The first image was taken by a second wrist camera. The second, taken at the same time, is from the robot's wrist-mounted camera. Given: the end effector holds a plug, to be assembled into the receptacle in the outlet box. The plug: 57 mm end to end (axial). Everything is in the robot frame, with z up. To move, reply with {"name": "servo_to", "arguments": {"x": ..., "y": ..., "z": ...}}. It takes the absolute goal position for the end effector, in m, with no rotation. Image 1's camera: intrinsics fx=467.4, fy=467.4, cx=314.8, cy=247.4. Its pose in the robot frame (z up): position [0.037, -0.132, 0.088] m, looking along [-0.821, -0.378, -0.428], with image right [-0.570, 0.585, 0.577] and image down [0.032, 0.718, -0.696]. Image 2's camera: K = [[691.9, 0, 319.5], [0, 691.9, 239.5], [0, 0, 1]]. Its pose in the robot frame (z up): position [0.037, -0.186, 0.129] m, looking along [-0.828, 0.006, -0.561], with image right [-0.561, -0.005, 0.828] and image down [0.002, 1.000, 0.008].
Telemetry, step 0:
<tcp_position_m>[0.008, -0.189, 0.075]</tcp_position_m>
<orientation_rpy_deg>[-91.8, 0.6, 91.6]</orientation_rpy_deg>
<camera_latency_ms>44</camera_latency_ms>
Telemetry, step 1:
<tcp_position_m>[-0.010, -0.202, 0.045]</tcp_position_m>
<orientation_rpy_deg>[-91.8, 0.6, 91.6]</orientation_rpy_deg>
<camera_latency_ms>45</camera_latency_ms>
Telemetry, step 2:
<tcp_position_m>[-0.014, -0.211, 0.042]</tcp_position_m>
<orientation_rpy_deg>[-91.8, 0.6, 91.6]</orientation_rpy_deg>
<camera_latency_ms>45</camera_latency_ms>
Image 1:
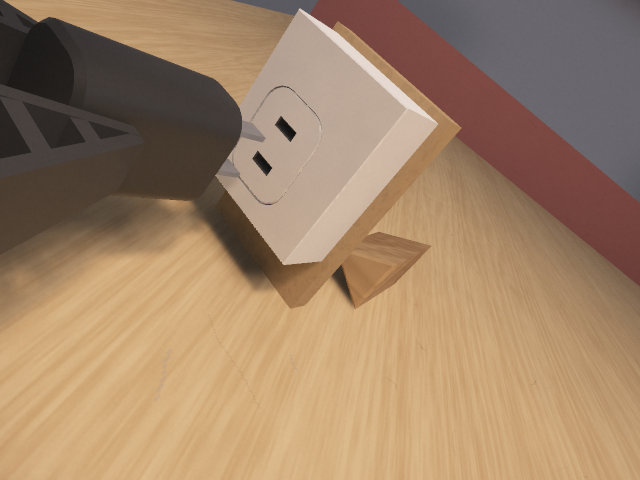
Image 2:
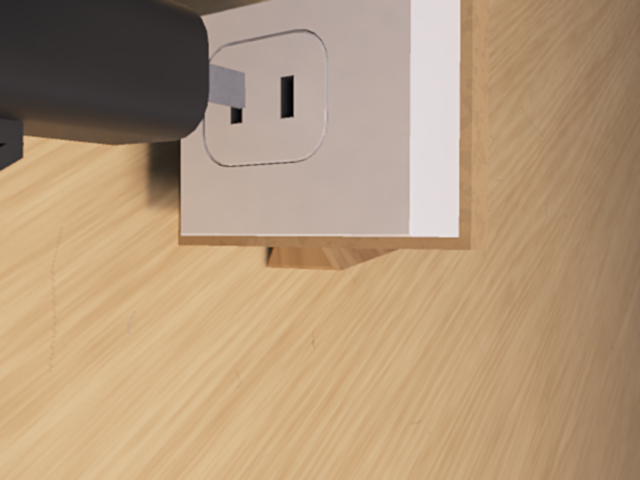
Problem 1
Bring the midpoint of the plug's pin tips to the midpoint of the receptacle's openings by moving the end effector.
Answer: {"name": "servo_to", "arguments": {"x": -0.023, "y": -0.211, "z": 0.045}}
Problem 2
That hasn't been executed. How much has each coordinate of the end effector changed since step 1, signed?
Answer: [-0.004, -0.009, -0.003]
